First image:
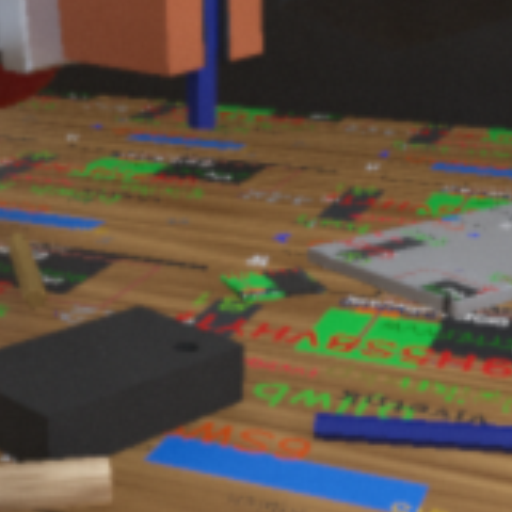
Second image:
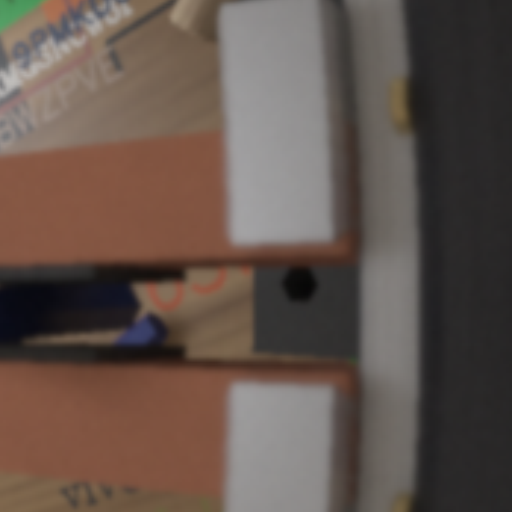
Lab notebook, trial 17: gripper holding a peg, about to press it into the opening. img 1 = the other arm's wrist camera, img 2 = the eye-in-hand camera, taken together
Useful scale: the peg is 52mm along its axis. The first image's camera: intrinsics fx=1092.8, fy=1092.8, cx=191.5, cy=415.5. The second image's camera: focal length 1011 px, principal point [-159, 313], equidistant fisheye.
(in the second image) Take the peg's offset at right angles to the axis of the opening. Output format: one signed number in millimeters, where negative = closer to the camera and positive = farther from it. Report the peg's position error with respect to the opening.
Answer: 4.5

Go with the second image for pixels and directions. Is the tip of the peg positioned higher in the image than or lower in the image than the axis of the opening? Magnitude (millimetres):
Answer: higher, 0.6 mm

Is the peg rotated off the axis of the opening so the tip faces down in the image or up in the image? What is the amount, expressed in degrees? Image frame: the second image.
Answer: down, 2°
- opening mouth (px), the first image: [186, 347]
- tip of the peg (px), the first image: [202, 126]
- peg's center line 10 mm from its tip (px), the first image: [202, 85]
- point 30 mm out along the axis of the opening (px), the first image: [187, 240]
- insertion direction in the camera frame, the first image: [-0.01, 0.90, 0.43]
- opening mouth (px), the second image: [299, 284]
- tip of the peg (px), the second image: [119, 306]
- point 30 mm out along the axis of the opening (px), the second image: [236, 293]
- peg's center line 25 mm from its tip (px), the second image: [9, 313]
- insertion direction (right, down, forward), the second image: [0.72, -0.07, 0.69]
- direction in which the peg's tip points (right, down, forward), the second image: [0.73, -0.04, 0.69]
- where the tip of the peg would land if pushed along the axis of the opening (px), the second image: [277, 284]
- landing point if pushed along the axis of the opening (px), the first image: [198, 351]

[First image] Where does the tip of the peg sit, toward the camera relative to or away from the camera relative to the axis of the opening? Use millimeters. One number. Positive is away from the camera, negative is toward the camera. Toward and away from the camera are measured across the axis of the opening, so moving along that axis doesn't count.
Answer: -3.1
